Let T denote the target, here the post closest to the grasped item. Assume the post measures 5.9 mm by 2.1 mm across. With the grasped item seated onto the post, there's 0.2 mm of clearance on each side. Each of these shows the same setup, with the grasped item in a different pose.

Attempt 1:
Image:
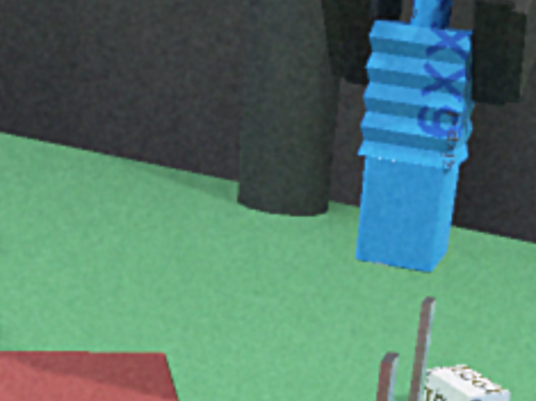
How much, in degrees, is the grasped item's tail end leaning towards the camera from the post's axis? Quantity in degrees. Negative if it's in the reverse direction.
0

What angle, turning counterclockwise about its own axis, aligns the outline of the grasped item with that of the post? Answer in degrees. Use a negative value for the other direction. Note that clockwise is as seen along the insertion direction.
0

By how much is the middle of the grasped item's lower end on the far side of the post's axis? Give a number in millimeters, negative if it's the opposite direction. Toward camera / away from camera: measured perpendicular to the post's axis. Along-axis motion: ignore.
0.0

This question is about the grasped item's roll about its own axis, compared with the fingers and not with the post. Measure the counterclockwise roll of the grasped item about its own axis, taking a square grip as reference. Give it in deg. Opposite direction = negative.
0
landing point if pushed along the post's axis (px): (389, 357)

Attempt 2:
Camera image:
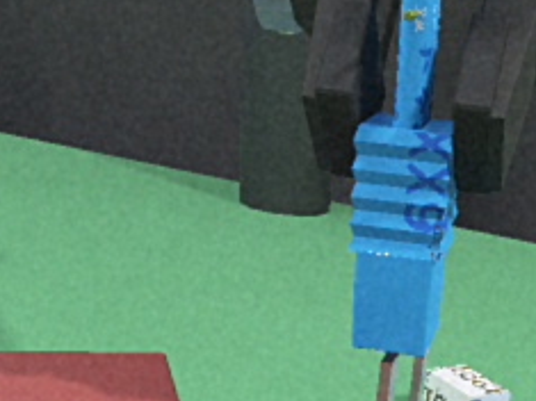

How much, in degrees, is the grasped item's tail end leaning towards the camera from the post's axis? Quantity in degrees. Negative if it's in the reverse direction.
2

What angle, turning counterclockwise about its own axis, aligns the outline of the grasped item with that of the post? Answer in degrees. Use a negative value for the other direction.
-1

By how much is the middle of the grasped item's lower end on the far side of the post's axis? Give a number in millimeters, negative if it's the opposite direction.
-1.1

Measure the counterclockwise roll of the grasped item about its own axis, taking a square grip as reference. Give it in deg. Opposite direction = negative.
1
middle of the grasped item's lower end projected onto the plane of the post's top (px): (392, 359)

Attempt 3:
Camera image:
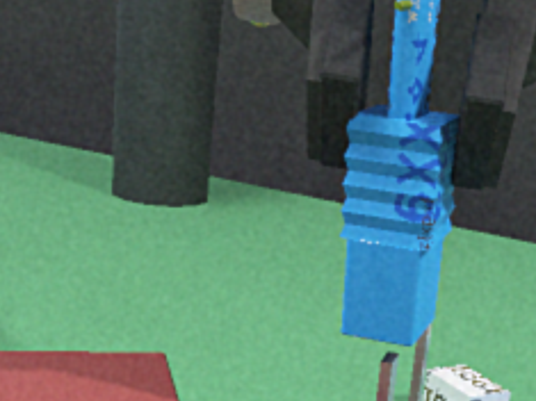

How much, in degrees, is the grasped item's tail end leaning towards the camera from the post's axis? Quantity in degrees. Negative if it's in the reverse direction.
2

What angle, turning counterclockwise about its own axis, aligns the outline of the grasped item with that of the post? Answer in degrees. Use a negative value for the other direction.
4

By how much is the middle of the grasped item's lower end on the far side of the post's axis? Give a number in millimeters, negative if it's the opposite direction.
1.0

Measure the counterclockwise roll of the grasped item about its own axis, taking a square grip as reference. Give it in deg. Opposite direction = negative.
-12
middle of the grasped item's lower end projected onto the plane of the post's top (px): (385, 354)

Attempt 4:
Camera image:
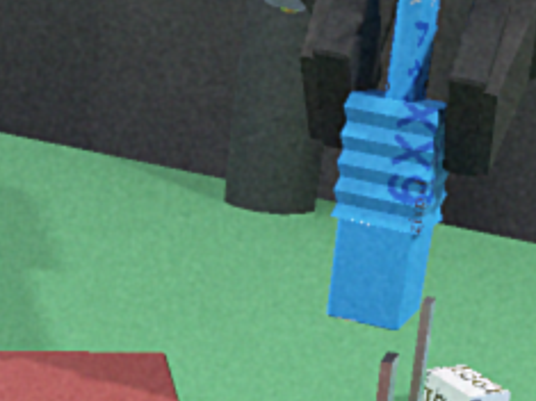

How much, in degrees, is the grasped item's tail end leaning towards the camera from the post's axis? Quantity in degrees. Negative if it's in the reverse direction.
-1

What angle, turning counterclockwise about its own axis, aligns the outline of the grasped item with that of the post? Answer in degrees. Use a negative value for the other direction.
3

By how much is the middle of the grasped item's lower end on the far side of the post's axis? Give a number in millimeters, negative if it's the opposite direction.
1.4

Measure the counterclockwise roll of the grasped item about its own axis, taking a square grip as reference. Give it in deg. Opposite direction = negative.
-3
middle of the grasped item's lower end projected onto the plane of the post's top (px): (369, 352)
